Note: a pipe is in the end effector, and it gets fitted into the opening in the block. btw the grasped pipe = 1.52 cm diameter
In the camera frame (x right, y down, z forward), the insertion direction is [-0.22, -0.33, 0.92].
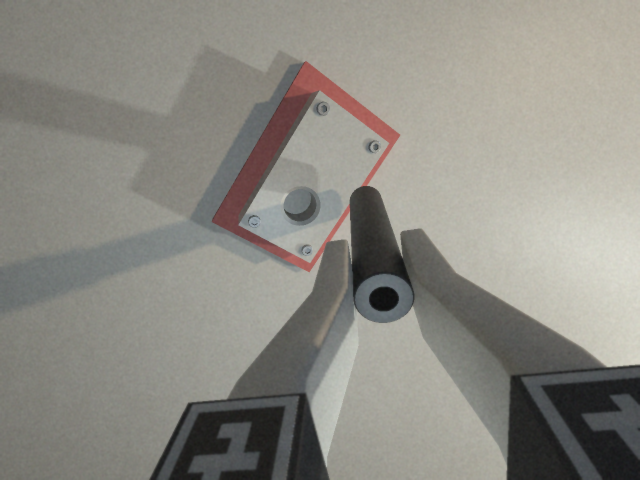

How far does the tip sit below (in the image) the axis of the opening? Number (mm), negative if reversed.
-3.6

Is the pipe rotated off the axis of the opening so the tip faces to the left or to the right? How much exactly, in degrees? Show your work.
Tip at (365, 201)
50 mm back along its center line: (373, 245)
If it were straight, that would be at (416, 235)
The difference has a component of 39.0 px to the left
At about 2.78 px/mm, that's 39.0 / 2.78 = 14.0 mm
Its tail end leans asin(14.0 / 50) = 16° that way, so its tip points to the right
Answer: Right, 16°

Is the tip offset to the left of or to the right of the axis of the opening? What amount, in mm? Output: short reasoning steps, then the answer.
Tip at (365, 201), opening at (300, 206)
Gap along the axis ≈ 11.4 mm
Pushed straight in, it lands at (357, 196)
Its miss has a component of 57.3 px to the right
Scale that way ≈ 1.96 px/mm
Offset = 57.3 / 1.96 = 29.2 mm
Answer: Right, 29.2 mm

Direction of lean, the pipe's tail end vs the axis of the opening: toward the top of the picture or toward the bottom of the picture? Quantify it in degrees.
Down, 3°

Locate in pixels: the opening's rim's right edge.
(317, 205)

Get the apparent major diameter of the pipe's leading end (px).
33 px

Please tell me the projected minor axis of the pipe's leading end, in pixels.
31 px

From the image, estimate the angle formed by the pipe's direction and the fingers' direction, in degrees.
0°

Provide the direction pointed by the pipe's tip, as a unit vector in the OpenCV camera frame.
[0.07, -0.40, 0.92]

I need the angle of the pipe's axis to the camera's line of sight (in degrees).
17°
